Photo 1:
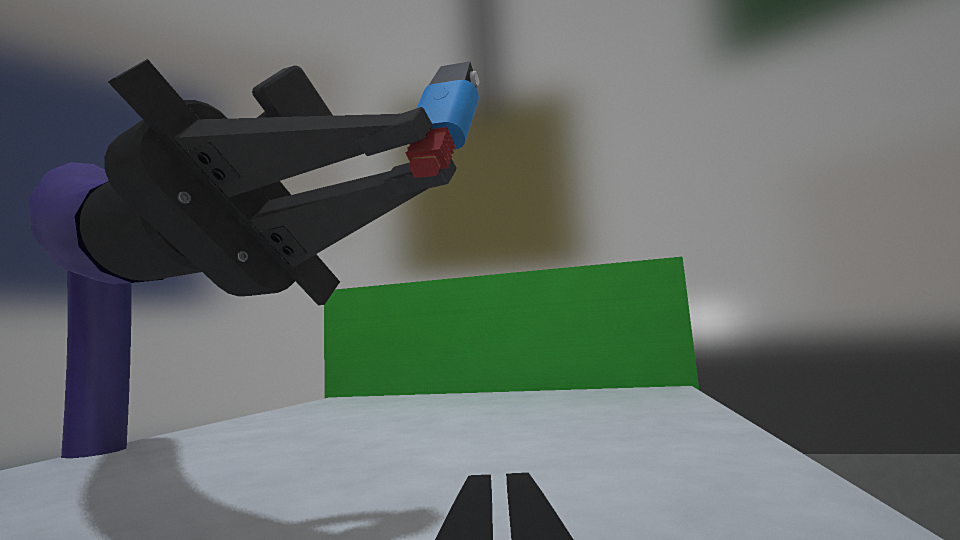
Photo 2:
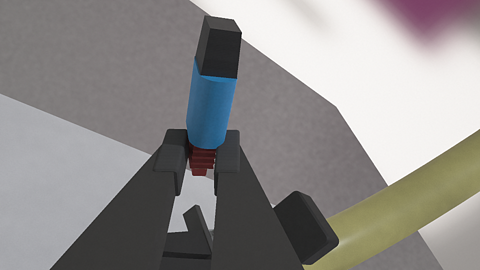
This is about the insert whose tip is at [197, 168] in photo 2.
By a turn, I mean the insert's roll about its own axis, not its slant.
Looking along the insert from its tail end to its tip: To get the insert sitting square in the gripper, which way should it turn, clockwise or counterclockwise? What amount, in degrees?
clockwise, 12 degrees
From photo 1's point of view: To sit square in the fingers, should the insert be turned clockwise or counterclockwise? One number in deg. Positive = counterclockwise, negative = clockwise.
12
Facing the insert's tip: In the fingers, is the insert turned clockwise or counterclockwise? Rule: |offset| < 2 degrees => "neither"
clockwise
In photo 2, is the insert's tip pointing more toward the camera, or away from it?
away
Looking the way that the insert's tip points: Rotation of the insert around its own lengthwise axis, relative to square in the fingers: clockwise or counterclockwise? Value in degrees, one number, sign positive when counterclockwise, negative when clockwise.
12
